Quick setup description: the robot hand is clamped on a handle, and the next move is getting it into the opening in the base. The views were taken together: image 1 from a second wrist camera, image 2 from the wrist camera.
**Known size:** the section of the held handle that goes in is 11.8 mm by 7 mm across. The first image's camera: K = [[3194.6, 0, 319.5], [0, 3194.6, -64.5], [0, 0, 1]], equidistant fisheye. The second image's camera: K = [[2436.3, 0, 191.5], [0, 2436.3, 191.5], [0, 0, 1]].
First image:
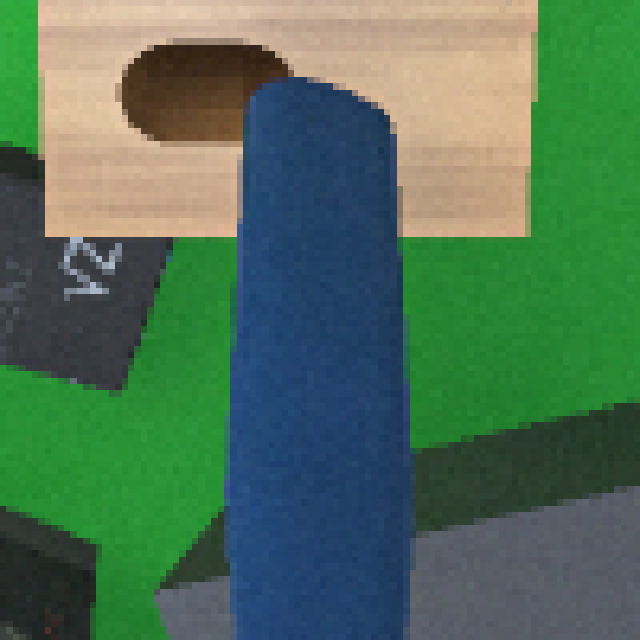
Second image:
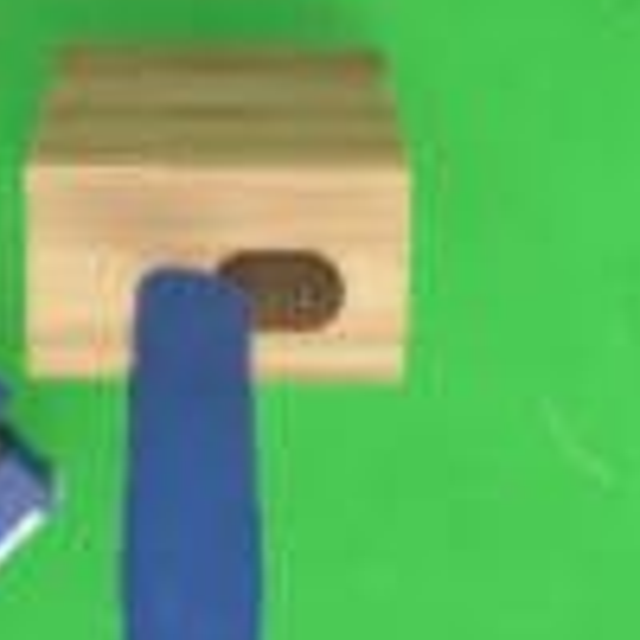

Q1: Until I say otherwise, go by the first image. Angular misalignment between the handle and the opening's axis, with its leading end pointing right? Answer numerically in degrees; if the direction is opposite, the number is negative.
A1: 1
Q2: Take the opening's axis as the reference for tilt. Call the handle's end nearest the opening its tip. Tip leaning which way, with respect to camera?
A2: Away from the camera.
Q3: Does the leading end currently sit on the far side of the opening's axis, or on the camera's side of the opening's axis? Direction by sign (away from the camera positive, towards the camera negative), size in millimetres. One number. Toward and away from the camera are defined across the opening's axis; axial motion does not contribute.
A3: 0.6
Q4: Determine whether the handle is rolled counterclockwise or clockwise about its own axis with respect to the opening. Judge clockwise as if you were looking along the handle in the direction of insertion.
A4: clockwise
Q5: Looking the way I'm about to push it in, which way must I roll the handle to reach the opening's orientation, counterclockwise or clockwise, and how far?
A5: Counterclockwise, 19°.
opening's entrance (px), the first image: [208, 94]
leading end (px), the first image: [319, 107]
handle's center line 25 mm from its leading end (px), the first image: [319, 260]
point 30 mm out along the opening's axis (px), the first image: [201, 306]
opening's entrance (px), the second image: [277, 291]
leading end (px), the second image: [192, 288]
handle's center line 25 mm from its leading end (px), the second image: [192, 402]
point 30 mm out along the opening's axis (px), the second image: [283, 409]
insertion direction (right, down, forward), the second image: [0.01, -0.31, 0.95]
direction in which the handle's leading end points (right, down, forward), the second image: [0.00, -0.38, 0.93]
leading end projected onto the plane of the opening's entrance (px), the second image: [192, 284]
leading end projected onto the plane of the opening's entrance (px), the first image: [319, 101]
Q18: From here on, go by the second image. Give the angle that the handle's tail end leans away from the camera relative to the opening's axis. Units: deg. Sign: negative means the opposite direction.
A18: 4
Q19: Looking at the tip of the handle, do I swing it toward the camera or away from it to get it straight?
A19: Away
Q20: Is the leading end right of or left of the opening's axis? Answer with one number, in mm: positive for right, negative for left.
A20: -8.5
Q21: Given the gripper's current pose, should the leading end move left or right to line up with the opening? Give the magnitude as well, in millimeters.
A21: 8.5 mm right
